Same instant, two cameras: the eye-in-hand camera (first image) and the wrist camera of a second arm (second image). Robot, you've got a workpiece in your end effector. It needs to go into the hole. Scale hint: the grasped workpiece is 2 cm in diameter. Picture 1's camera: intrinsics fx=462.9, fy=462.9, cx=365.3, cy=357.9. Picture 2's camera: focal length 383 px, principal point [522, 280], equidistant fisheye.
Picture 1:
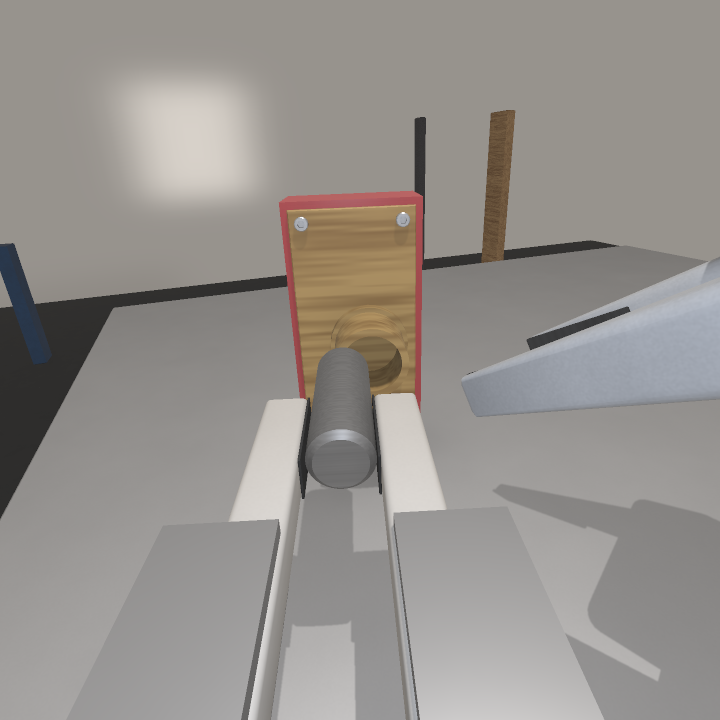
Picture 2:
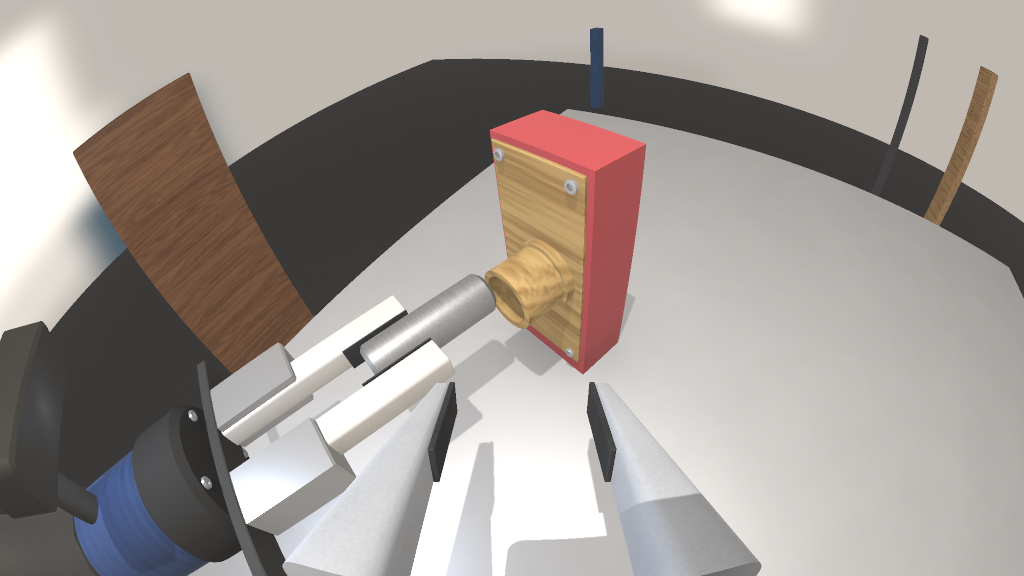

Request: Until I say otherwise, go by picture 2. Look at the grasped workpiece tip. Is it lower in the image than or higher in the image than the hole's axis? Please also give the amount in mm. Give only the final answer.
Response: higher, 9 mm

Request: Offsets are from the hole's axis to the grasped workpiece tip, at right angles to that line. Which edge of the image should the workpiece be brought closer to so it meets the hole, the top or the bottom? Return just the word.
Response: bottom

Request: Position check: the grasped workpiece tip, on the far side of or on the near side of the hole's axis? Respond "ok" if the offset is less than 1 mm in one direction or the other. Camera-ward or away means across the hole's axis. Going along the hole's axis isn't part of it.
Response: far side
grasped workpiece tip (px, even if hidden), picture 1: [343, 368]
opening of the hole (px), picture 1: [371, 364]
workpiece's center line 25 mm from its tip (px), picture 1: [342, 399]
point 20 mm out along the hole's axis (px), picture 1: [374, 387]
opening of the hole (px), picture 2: [505, 300]
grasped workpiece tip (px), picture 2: [485, 290]
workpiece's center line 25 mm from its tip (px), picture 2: [440, 320]
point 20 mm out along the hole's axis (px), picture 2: [469, 325]
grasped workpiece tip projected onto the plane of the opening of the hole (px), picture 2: [489, 287]
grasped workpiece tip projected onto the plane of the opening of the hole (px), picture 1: [343, 365]
